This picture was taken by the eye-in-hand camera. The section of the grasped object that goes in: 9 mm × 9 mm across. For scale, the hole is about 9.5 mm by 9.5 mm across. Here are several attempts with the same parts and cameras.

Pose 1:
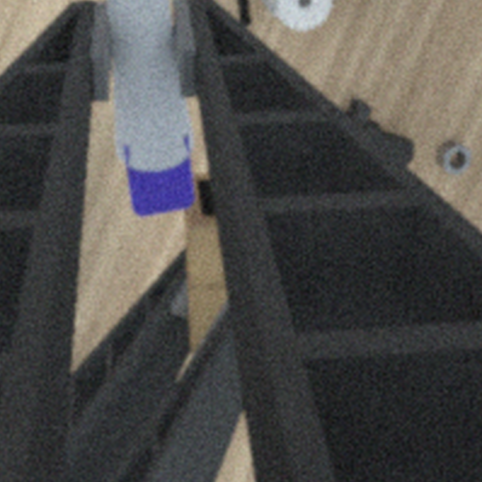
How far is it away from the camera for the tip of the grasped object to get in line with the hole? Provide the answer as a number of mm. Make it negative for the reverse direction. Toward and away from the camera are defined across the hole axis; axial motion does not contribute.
+7

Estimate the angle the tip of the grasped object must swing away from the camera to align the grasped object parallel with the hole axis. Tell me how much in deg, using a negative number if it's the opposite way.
-2
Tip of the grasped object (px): [161, 196]

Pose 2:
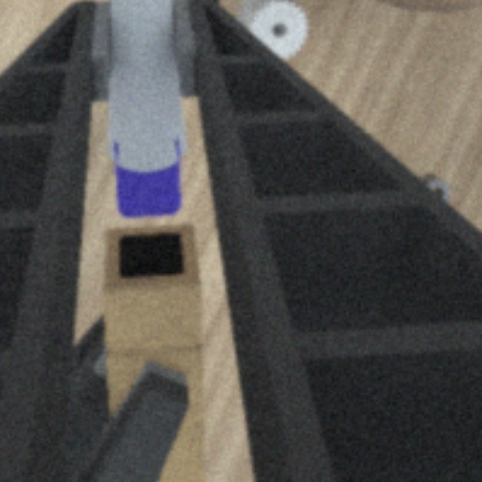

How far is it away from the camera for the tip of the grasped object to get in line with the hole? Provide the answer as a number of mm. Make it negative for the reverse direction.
0

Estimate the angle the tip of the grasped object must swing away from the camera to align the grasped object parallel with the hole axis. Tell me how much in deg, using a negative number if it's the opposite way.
0
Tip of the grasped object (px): [149, 200]

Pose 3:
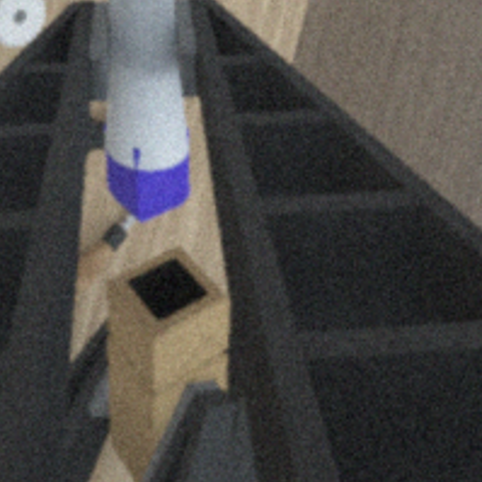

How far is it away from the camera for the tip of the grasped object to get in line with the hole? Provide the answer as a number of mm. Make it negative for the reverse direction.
+2

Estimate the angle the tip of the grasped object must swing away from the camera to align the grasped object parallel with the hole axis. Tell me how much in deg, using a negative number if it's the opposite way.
+4
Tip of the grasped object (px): [148, 200]

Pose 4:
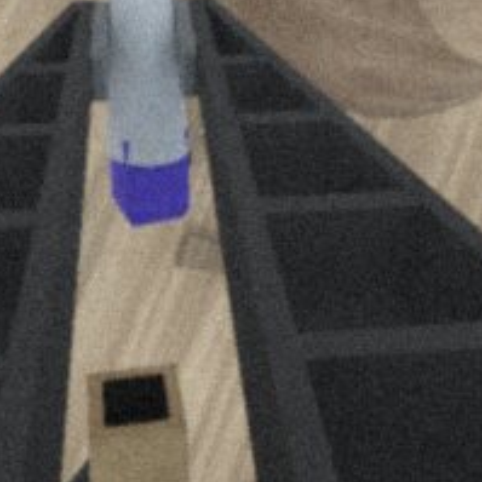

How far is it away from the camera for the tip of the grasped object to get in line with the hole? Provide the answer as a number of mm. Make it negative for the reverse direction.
+2

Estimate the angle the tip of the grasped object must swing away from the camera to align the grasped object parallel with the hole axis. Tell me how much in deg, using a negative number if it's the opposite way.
+4
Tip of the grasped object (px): [150, 211]

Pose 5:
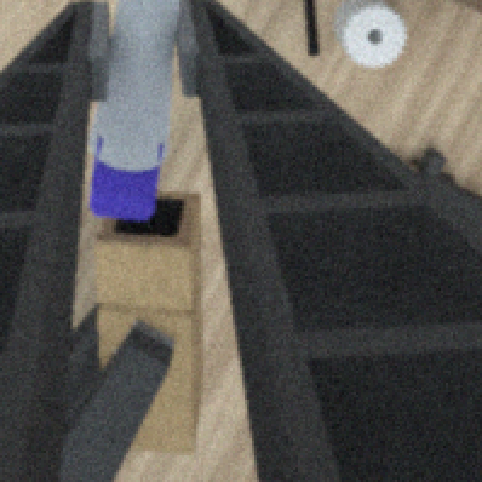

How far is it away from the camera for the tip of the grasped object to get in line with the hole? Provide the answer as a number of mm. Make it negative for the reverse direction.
+4

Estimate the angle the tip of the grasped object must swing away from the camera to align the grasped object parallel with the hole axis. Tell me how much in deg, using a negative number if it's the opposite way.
+1
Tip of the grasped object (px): [120, 202]
